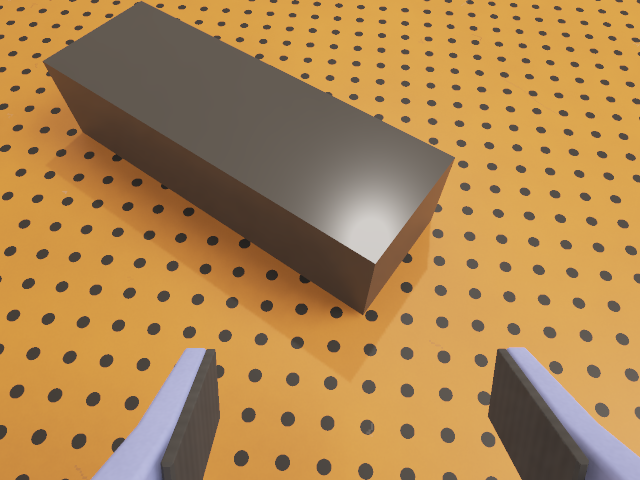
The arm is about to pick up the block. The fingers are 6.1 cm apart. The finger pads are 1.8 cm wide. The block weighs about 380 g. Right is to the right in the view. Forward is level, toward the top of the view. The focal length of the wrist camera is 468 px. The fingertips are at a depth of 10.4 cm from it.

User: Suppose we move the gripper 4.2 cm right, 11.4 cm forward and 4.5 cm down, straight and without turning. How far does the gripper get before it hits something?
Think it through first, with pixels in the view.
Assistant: Path of the gripper's tip: (355, 382) to (432, 146)
Height above the table: 7.1 cm to 2.6 cm
After 7.2 cm, a finger hits the block at (319, 229).
Answer: About 7.2 cm
